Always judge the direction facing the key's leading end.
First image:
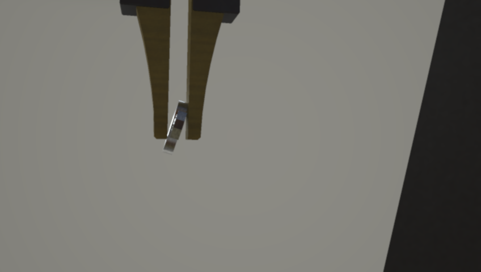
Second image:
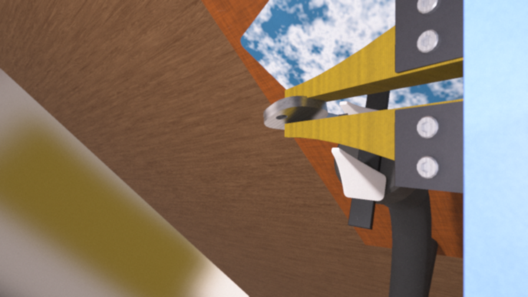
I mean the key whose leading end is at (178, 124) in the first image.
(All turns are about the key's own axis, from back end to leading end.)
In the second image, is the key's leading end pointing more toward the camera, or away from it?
away
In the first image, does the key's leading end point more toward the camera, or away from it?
toward
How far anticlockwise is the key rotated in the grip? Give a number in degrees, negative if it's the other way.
-16
